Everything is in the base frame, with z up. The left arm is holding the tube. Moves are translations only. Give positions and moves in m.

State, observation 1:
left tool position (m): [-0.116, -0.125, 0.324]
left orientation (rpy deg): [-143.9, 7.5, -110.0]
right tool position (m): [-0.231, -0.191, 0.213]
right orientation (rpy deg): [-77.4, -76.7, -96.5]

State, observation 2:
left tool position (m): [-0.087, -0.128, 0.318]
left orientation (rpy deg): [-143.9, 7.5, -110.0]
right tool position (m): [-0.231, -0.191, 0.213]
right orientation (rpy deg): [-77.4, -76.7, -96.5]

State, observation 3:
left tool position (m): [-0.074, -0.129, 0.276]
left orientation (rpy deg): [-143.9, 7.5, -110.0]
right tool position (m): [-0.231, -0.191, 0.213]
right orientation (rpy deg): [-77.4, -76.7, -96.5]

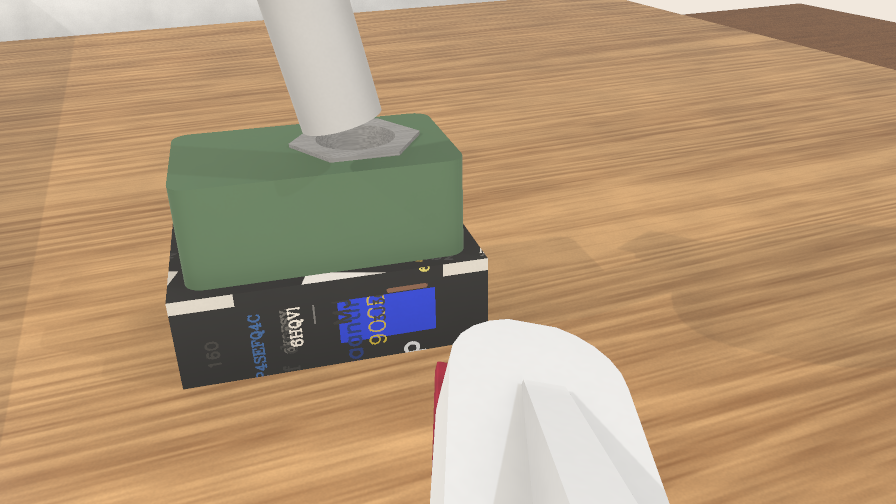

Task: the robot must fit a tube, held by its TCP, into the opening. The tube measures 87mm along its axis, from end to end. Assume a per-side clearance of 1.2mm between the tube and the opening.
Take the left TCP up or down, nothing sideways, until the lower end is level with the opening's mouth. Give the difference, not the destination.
[0.000, 0.000, -0.014]

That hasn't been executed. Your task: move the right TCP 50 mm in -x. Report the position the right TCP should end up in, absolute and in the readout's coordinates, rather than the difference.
[-0.281, -0.191, 0.213]

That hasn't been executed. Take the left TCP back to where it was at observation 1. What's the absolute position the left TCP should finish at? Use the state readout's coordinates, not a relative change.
[-0.116, -0.125, 0.324]
